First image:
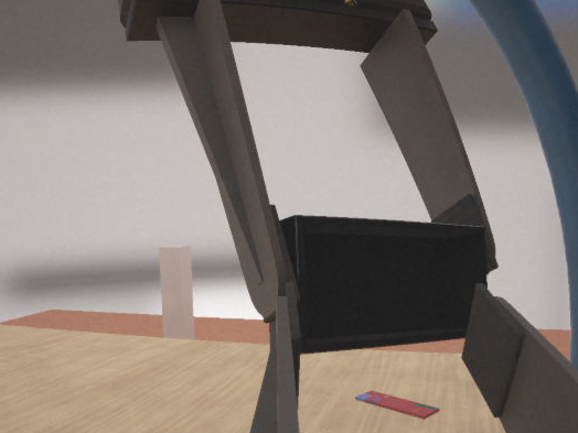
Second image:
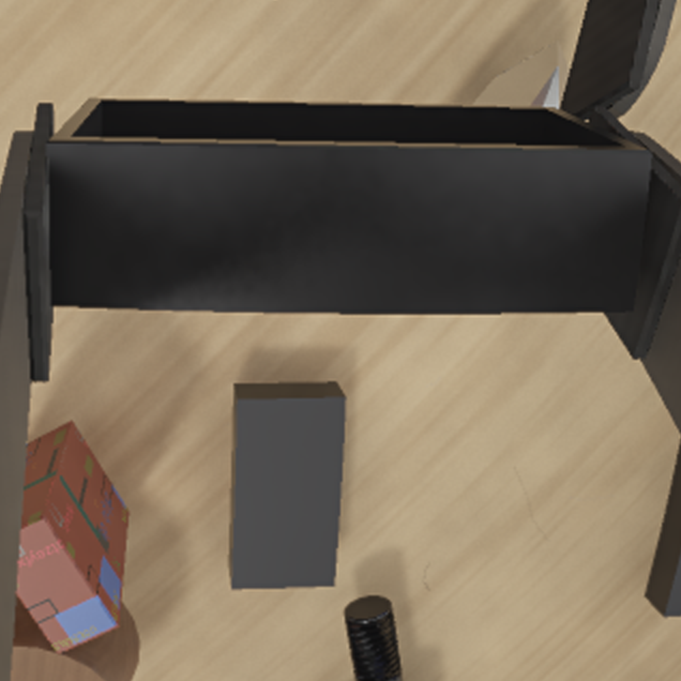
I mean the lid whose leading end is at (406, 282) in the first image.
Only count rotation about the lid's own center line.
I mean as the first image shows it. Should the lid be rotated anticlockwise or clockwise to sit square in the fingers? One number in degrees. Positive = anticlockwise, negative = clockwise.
+6
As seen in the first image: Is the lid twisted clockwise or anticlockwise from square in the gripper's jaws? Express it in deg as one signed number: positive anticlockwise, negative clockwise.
-6
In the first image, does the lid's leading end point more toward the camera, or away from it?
Toward
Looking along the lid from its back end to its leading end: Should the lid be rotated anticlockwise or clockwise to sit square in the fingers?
Clockwise
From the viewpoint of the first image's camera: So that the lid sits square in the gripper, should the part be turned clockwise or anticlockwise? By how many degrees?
Anticlockwise, 6°
